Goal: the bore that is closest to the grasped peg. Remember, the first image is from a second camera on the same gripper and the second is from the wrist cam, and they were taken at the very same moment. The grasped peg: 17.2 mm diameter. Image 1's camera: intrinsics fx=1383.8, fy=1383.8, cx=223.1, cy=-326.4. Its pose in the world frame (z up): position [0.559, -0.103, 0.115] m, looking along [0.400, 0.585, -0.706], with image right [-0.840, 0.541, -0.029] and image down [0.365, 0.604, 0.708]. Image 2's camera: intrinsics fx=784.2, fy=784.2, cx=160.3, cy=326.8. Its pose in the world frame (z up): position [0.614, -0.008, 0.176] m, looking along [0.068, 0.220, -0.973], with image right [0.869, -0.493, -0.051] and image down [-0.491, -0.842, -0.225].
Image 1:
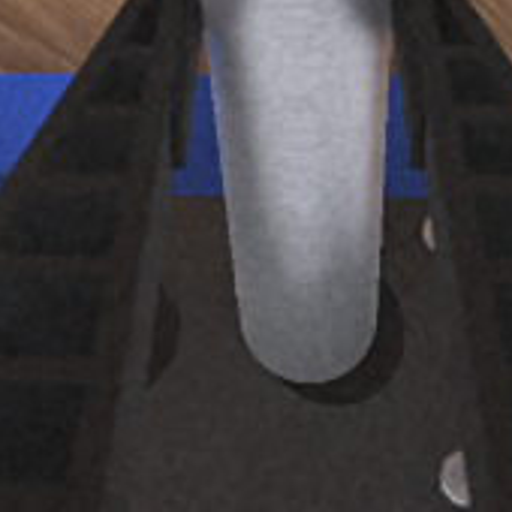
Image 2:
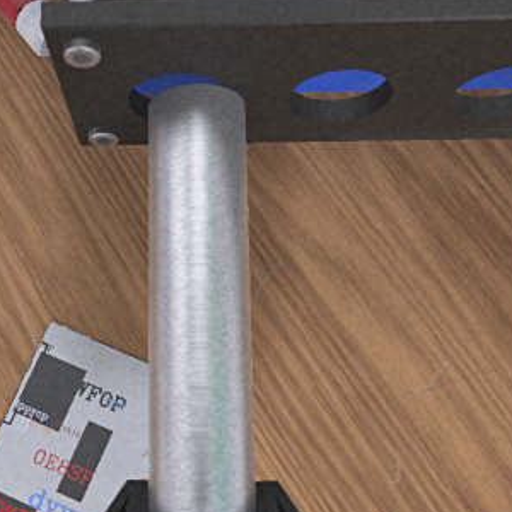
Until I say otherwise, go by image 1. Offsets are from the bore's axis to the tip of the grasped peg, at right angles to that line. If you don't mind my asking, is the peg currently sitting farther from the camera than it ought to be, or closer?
farther
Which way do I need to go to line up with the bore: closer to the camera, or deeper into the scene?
Closer to the camera.
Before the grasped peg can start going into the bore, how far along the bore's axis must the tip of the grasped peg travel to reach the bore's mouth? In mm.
0 mm
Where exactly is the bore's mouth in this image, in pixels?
(333, 329)
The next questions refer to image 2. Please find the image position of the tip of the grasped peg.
(196, 108)
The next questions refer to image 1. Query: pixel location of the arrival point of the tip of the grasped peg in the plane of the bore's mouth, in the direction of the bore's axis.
(308, 311)
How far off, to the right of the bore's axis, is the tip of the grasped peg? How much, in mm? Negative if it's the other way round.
-3
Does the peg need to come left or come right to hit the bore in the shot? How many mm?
Right, 3 mm
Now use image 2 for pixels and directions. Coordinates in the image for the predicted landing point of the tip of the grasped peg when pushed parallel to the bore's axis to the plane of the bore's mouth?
(196, 106)
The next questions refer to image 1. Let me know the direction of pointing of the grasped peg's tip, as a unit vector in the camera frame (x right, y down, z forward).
[0.06, 0.72, 0.69]
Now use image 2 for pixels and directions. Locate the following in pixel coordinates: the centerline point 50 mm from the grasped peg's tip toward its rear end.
(200, 388)
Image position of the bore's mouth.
(178, 101)
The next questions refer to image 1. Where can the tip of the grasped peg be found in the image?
(308, 310)
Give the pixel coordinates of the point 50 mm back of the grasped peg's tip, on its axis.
(300, 109)
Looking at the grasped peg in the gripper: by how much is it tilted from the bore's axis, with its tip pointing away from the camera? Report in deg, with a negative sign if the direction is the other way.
-1
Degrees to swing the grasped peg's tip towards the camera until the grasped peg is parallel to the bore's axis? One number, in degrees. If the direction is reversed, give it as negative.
-1
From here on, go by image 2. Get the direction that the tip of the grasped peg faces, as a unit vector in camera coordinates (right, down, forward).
[0.00, -0.98, 0.21]
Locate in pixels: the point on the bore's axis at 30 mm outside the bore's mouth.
(178, 264)
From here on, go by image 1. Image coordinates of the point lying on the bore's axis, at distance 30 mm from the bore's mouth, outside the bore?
(335, 226)
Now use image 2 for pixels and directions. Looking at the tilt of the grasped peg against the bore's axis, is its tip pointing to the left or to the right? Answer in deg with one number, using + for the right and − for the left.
-1
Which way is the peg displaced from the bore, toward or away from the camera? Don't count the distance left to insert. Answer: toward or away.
away
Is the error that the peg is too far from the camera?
Yes
